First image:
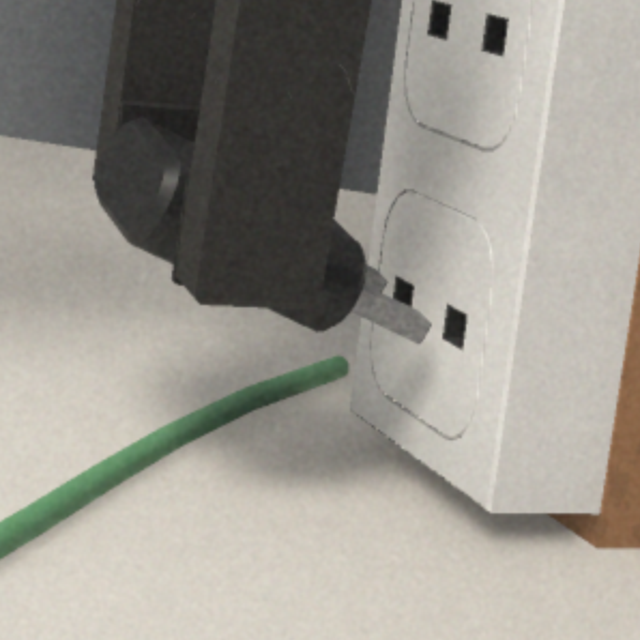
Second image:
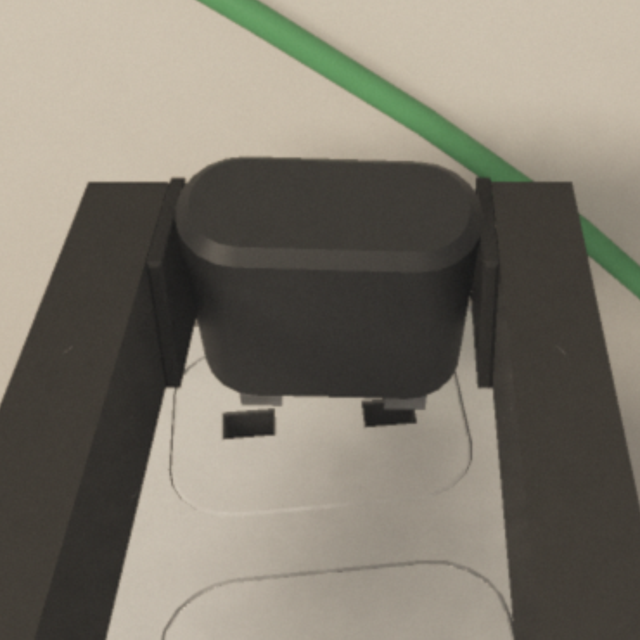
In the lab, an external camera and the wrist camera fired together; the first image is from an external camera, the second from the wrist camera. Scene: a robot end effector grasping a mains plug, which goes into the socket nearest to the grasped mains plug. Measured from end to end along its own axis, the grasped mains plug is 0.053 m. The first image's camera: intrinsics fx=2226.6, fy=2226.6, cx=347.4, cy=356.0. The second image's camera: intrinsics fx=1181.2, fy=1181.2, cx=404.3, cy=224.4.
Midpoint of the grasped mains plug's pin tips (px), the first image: [399, 306]
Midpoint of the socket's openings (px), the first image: [428, 311]
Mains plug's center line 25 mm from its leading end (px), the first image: [275, 246]
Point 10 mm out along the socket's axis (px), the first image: [373, 309]
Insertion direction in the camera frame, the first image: [0.92, 0.03, 0.38]
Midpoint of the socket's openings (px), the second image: [319, 417]
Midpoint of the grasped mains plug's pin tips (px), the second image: [333, 397]
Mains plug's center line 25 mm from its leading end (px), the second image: [332, 319]
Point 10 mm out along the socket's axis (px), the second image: [316, 370]
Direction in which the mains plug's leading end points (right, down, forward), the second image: [-0.04, 0.55, 0.83]
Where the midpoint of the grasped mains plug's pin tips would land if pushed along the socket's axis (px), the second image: [334, 417]
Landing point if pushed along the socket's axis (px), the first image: [422, 307]
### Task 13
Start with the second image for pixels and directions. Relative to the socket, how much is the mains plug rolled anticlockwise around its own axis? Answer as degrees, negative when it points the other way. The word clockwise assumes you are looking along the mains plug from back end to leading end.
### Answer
-7
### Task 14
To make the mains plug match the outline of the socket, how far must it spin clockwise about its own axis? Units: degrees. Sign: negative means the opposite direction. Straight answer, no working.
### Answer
-7
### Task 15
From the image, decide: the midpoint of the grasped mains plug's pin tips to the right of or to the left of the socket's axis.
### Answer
Right
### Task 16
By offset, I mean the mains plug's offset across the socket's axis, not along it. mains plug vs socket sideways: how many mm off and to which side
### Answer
2 mm, right
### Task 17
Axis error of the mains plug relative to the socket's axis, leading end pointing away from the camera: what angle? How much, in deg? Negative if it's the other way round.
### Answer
21
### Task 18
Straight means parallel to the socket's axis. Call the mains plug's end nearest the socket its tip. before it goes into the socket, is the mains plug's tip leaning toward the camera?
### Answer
no
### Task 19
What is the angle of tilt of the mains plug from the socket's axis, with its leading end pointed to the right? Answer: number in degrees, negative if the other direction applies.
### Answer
0
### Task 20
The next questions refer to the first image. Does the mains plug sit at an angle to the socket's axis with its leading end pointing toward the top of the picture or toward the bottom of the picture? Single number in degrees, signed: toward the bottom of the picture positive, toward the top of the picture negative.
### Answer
21
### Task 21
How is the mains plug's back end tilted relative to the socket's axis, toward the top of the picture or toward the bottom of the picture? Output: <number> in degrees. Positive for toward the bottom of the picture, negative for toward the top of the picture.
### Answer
-21
